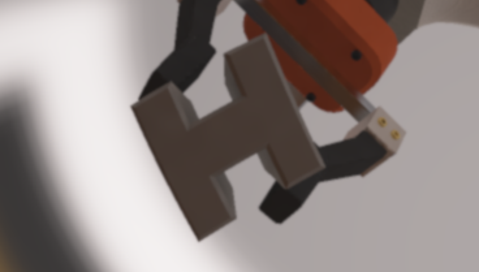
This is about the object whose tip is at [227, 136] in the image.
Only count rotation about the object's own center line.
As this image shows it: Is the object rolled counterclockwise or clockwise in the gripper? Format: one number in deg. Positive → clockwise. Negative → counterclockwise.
+22
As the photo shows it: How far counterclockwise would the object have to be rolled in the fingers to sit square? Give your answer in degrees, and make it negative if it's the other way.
+22
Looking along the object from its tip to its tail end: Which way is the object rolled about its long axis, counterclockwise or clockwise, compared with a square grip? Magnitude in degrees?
22° clockwise
